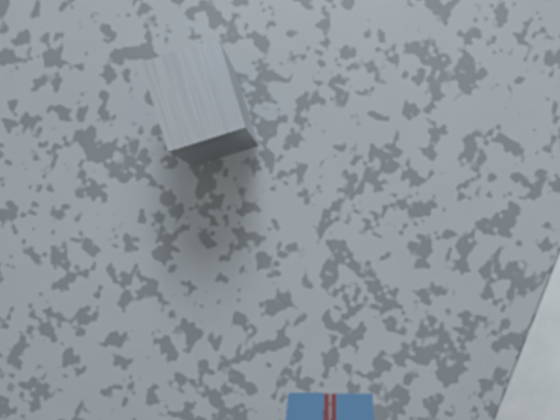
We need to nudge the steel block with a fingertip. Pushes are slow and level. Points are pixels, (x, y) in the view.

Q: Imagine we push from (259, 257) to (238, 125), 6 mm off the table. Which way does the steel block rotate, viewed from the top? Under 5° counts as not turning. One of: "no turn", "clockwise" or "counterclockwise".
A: counterclockwise
